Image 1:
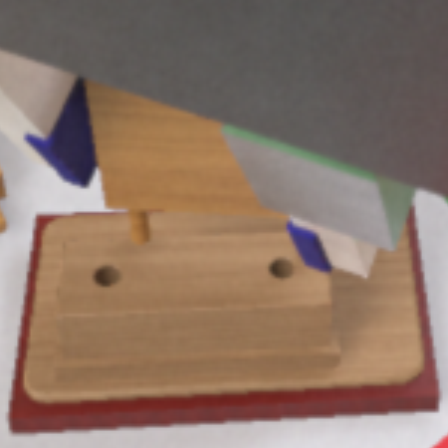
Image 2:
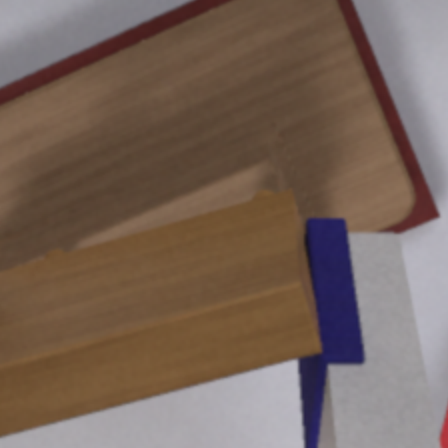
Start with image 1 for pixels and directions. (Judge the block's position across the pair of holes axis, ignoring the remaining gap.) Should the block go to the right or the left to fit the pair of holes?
It should go to the left.

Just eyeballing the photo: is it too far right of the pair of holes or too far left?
It's too far right.

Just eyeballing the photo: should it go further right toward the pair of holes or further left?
It should go further left.

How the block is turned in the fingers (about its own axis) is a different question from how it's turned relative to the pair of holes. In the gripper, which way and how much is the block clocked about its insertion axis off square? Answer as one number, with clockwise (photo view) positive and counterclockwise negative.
-18°

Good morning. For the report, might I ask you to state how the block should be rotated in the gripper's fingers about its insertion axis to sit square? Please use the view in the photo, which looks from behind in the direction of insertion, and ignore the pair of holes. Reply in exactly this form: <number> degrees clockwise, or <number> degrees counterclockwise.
18 degrees clockwise

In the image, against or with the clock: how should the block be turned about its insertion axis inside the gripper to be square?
with the clock

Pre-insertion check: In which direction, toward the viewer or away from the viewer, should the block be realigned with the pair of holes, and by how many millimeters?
Toward the viewer, 5.6 mm

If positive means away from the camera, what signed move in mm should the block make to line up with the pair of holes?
-5.6 mm

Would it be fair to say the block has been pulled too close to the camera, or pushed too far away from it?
pushed

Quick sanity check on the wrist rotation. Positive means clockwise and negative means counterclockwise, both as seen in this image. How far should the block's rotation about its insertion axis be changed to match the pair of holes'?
-7°
